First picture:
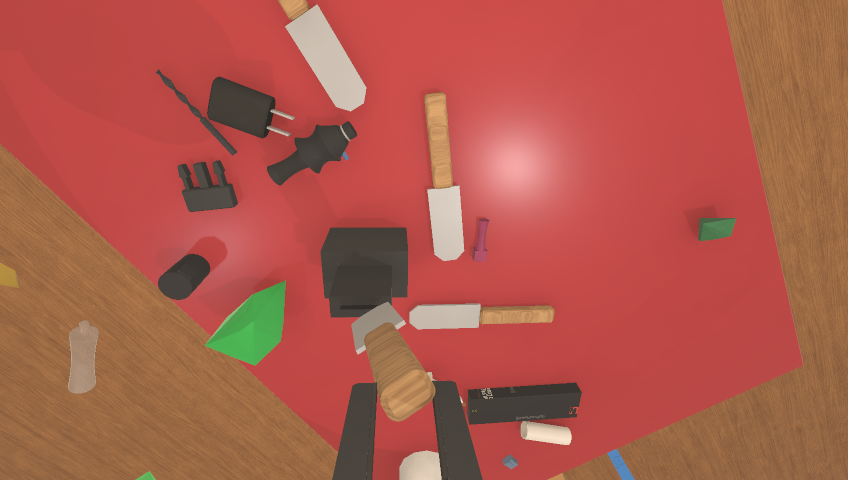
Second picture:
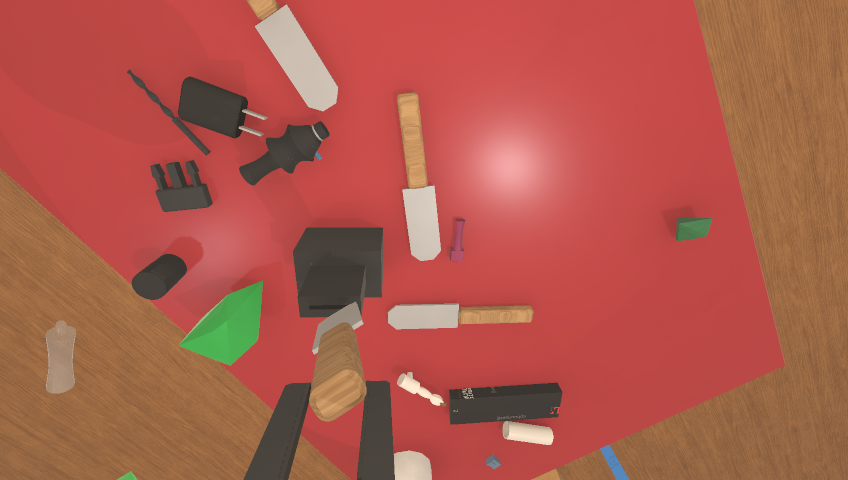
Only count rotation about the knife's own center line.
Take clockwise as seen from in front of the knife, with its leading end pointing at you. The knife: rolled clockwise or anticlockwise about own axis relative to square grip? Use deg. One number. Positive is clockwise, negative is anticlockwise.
30.2
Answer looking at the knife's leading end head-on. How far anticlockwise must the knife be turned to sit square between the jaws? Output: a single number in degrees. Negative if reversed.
30.2
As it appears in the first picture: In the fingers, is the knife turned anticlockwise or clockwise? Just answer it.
anticlockwise
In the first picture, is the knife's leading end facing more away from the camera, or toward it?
away
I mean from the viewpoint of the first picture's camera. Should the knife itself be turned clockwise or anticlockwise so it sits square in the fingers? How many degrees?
clockwise, 30.2°
